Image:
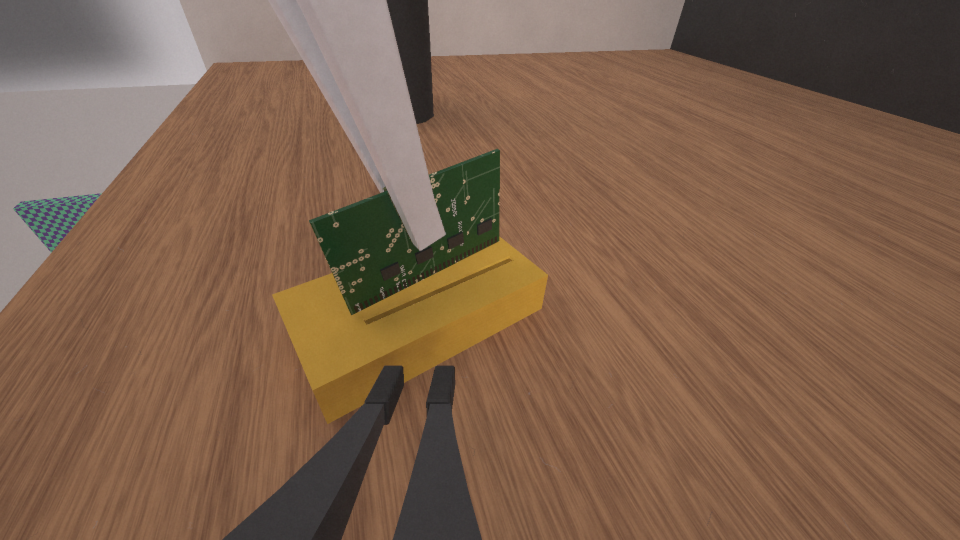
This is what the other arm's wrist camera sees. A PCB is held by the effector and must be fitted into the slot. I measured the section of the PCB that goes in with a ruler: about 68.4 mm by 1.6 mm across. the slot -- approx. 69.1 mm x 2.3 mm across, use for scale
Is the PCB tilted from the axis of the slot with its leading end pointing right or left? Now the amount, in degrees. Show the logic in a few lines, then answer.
Leading end at [430, 274]
10 mm back along its center line: [427, 256]
If it were straight, that would be at [429, 254]
The difference has a component of 2.0 px left
At about 2.6 px/mm, that's 2.0 / 2.6 = 0.8 mm
Its top leans asin(0.8 / 10) = 5° that way, so its leading end points right
Answer: Right, 5 degrees
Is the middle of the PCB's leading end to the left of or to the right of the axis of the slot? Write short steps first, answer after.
Leading end at [430, 274], slot at [446, 286]
Gap along the axis ≈ 5.5 mm
Pushed straight in, it lands at [431, 284]
Its miss has a component of 14.4 px left
Scale that way ≈ 2.43 px/mm
Offset = 14.4 / 2.43 = 5.9 mm
Answer: Left
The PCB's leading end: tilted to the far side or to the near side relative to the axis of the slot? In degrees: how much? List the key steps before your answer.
Leading end at [430, 274]
10 mm back along its center line: [427, 256]
If it were straight, that would be at [429, 254]
The difference has a component of 1.4 px to the near side
At about 1.58 px/mm, that's 1.4 / 1.58 = 0.9 mm
Its top leans asin(0.9 / 10) = 5° that way, so its leading end points to the far side
Answer: Far side, 5 degrees
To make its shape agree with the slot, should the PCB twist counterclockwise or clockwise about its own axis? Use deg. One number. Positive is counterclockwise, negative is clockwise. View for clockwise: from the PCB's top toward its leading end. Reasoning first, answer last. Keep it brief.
Across its leading end, its midline runs from [354, 312] to [495, 241]
Matched to the slot, that would run from [354, 313] to [495, 241]
So it's rolled about 0°
Answer: 0
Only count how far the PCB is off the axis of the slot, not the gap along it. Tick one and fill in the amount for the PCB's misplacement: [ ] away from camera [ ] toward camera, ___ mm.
Away from camera, 1.7 mm
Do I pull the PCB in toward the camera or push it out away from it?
Pull it in toward the camera, 1.7 mm.
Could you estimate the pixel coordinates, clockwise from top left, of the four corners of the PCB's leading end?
[353, 311], [494, 240], [497, 242], [354, 314]
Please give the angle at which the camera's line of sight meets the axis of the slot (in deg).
48 degrees
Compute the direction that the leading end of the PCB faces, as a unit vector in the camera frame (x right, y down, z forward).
[0.03, 0.70, 0.71]
